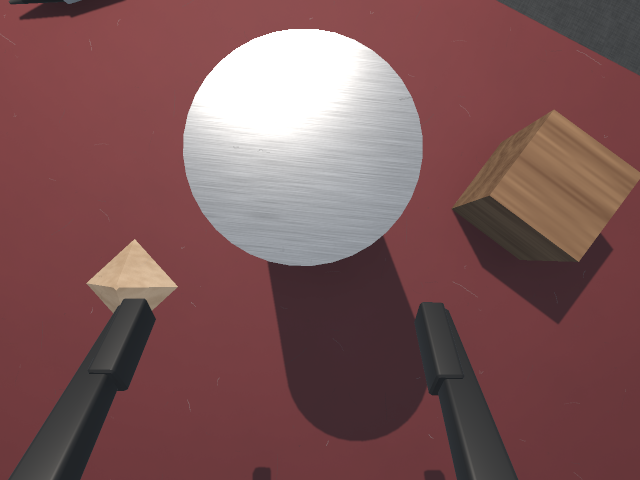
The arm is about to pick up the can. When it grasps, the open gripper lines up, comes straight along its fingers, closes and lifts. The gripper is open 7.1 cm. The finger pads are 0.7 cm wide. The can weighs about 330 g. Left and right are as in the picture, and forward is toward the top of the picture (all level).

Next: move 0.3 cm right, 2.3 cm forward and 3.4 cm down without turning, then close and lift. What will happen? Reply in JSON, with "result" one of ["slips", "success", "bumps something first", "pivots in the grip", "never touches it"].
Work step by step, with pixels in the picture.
Open fingertips: [203, 232] and [399, 234]
Their height above the table: 8.9 cm
Way in: clear.
The fingers overlap it by 1.8 cm from their tips.
They meet a corner or a slope.
That's too steep for friction to hold.
Answer: {"result": "slips"}
